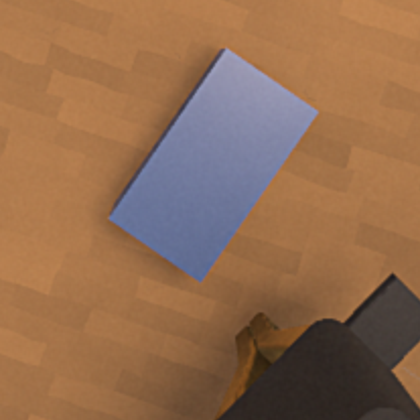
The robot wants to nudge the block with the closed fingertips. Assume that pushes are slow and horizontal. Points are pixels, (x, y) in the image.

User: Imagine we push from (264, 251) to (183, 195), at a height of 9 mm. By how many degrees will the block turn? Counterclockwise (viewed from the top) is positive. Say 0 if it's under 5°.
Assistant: -32
